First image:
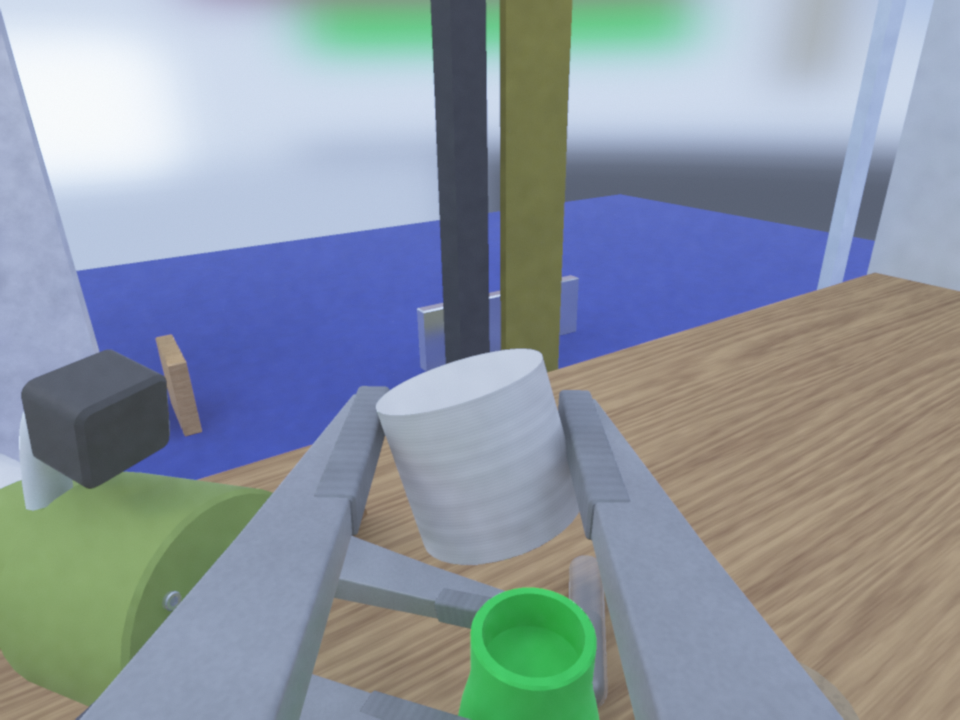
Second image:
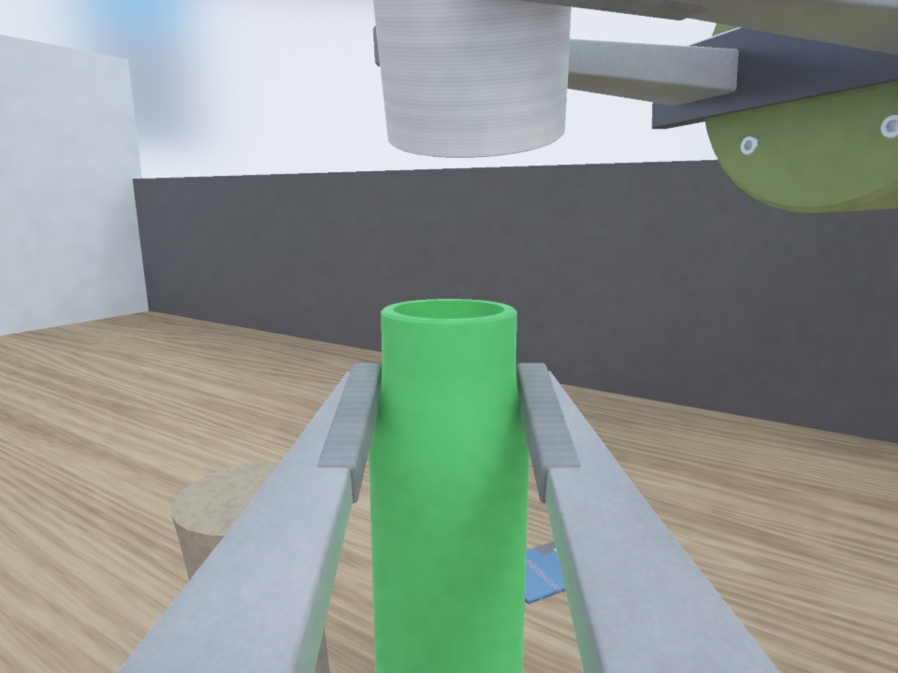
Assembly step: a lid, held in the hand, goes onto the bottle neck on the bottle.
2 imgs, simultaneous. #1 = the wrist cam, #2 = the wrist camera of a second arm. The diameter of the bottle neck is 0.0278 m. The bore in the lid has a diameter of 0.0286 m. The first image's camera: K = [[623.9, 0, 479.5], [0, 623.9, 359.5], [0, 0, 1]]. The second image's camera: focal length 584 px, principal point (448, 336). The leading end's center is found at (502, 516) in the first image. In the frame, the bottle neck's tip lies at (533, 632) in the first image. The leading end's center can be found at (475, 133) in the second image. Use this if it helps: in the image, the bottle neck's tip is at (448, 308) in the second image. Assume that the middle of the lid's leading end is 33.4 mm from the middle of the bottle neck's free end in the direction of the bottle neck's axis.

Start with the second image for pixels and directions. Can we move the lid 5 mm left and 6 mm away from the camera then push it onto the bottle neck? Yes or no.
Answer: No. Tilt the lid's back end 2.6° right and 20.2° away from the camera, pivoting on its leading end. Then make that move, and guide it straight on.
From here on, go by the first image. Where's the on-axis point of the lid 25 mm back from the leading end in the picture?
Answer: (465, 399)
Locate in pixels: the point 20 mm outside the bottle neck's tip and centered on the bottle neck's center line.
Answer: (537, 562)
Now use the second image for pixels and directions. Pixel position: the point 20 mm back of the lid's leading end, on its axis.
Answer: (472, 9)
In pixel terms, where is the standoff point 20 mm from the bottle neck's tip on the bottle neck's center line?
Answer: (448, 208)
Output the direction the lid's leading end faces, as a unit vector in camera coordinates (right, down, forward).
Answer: [0.05, 0.84, 0.53]
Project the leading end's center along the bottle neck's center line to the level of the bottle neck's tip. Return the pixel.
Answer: (473, 313)
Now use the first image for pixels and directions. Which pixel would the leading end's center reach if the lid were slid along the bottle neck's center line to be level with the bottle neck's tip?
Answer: (499, 639)
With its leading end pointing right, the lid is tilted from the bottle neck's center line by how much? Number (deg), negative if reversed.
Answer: 17.8
